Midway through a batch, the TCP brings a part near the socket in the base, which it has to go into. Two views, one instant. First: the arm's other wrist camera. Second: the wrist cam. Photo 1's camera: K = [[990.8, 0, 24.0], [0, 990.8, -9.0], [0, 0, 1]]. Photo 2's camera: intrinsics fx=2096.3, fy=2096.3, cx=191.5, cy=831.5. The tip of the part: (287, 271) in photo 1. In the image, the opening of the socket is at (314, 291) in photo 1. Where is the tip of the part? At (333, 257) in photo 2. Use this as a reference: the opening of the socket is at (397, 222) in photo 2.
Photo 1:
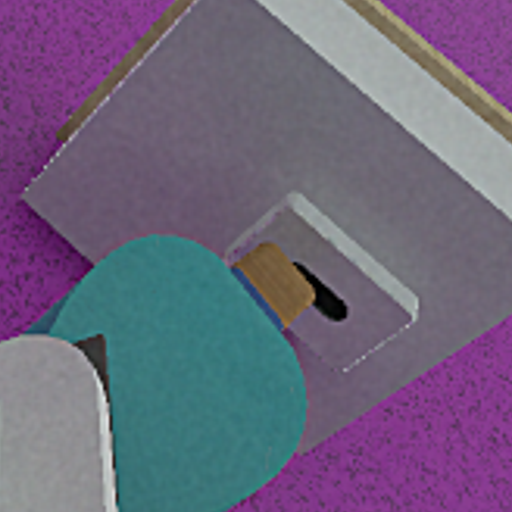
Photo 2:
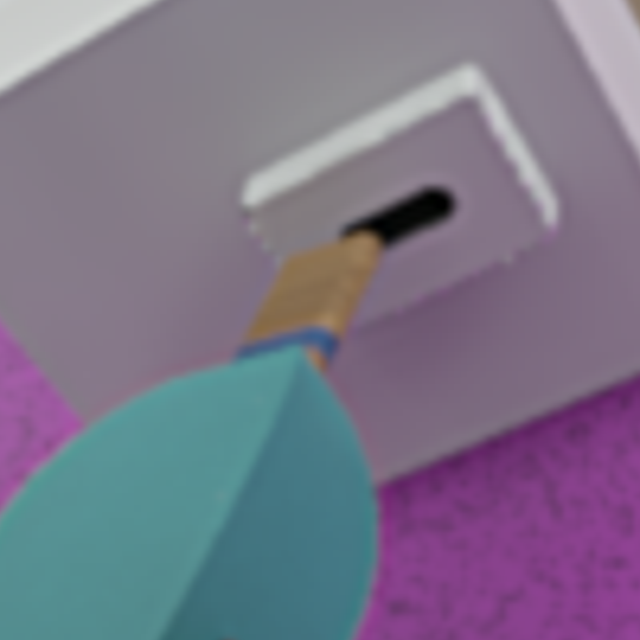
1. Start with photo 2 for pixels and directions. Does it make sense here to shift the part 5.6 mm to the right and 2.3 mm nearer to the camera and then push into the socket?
No. Tilt the part's back end 14° to the right and 9° nearer to the camera, pivoting on its leading end. Then make that move, and guide it straight in.
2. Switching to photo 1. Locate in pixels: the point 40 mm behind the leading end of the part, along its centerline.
(161, 379)
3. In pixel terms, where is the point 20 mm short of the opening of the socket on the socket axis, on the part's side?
(291, 374)
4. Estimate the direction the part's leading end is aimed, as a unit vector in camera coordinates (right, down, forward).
[0.59, -0.09, 0.80]
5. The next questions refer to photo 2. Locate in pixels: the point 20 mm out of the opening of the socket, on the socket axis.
(384, 349)
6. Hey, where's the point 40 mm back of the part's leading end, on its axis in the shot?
(177, 562)
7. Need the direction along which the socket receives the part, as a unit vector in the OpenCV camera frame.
[0.12, -0.75, 0.65]
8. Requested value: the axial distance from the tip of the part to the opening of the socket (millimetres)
3.3 mm
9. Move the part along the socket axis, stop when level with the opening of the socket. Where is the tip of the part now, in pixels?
(336, 238)
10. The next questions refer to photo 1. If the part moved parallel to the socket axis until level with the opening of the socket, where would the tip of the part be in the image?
(291, 260)
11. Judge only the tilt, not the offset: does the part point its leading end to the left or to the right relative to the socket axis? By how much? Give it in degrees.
right, 14°
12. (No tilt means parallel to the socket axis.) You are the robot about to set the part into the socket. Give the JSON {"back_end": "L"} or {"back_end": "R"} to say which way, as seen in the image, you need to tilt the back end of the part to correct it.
{"back_end": "R"}
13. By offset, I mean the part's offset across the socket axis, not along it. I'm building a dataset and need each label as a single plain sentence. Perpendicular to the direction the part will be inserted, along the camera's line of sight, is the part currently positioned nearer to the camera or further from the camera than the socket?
It is positioned nearer to the camera.
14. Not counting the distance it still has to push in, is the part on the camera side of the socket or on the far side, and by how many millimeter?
On the camera side, 4.0 mm.
